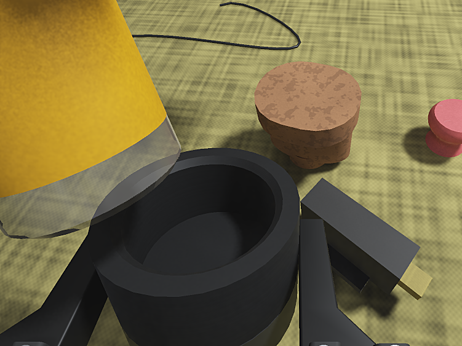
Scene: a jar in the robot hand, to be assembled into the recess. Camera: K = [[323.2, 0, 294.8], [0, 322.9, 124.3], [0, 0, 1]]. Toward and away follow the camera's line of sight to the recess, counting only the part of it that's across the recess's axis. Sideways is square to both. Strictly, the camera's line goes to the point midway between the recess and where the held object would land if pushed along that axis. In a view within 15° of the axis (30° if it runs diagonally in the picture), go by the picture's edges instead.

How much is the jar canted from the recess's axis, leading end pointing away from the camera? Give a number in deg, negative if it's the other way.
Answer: -13
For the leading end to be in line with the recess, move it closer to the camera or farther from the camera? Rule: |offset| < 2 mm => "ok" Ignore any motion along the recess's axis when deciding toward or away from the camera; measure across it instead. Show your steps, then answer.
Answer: Leading end at (105, 186), recess at (201, 202)
Gap along the axis ≈ 15.9 mm
Pushed straight in, it lands at (124, 239)
Its miss has a component of 10.9 px closer to the camera
Scale that way ≈ 2.73 px/mm
Offset = 10.9 / 2.73 = 4.0 mm
=> farther
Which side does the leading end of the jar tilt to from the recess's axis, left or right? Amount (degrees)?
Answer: 11° right
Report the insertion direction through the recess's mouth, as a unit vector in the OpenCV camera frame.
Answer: [-0.02, 0.87, 0.49]
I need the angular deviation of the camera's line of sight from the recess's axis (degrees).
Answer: 49
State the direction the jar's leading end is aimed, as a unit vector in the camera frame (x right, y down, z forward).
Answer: [0.25, 0.89, 0.38]
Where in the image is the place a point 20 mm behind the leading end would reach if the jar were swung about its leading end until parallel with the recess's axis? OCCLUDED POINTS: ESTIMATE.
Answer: (74, 99)
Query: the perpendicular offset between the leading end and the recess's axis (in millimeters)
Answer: 19.4
